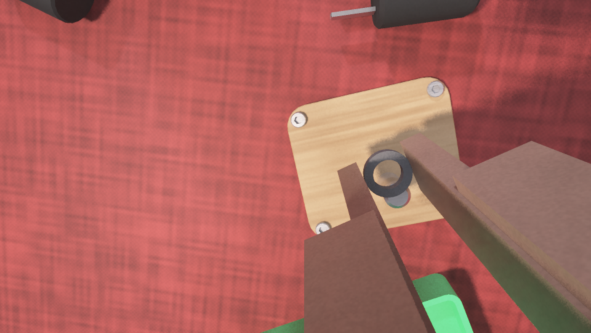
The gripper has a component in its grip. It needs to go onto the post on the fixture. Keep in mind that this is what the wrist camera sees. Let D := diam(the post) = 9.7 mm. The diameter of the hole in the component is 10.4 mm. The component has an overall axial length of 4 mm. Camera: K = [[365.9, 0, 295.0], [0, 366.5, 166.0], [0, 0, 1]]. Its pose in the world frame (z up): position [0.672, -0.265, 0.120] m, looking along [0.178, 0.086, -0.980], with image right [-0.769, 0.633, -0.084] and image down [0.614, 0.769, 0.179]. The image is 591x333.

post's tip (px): (398, 196)
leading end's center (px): (386, 172)
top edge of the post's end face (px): (398, 186)
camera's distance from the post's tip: 13.9 cm
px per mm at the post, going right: 2.8
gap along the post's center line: 0.4 mm
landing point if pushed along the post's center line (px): (386, 171)
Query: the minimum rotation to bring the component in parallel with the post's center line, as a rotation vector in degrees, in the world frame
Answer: [2, 1, 0]
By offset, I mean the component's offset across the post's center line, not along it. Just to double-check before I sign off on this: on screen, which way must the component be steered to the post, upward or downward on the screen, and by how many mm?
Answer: Downward, 9.1 mm
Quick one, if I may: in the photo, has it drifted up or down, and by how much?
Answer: Up, 9.1 mm
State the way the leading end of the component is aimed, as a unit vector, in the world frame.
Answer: [0.01, -0.03, -1.00]
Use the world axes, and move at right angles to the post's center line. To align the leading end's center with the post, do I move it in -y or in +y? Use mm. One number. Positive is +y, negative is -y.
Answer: 10.0
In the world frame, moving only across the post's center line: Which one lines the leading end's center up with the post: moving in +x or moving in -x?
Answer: +x
